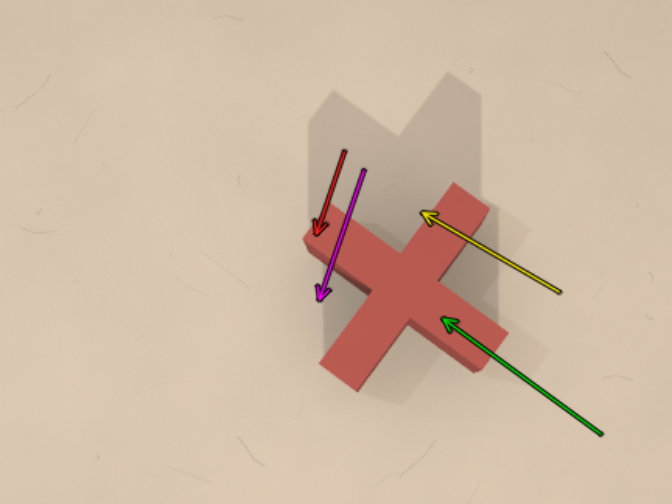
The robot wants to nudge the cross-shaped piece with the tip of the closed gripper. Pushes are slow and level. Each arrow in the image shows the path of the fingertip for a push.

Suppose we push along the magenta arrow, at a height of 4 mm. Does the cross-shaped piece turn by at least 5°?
Yes.
